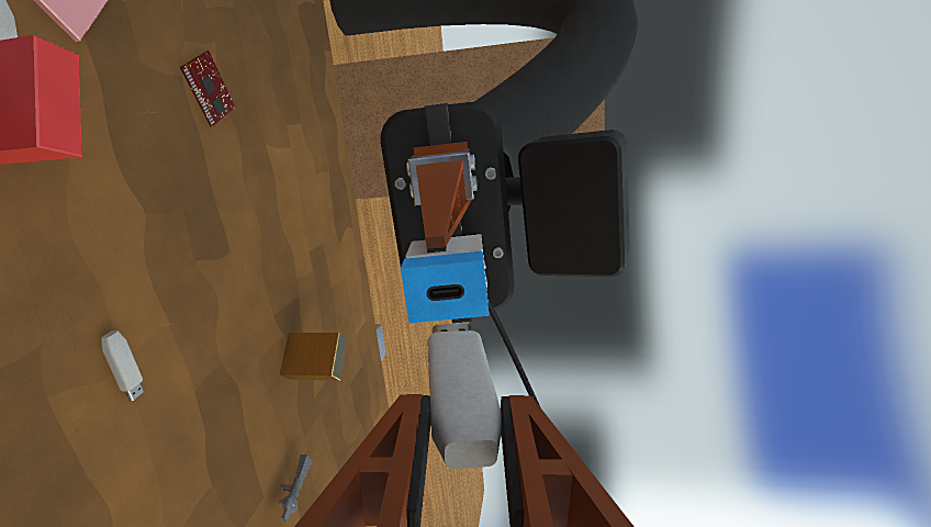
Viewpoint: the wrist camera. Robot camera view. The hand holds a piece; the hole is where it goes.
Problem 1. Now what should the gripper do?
Tilt the piece's rear end 5.9° to the left, pivoting on its tip. Twist it 6.4° anticlockwise, as seen from its rear end. Move the piece 2 mm to the left and 1 mm further from the camera. Then push it straight in.
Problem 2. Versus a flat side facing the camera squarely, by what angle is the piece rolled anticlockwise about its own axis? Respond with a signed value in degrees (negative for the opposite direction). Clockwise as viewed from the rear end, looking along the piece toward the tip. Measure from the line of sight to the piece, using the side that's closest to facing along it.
-7.5
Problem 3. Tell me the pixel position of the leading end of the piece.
[451, 328]
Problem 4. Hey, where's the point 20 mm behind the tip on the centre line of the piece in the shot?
[460, 381]
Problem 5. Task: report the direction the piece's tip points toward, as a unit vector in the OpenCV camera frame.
[-0.08, -0.31, 0.95]
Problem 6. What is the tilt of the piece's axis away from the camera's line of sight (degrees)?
26.6
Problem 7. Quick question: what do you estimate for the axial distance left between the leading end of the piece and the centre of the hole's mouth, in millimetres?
23
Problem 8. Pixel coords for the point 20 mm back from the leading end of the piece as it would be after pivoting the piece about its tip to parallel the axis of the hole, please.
[447, 382]
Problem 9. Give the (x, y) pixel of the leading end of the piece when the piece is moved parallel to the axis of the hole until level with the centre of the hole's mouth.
[455, 288]
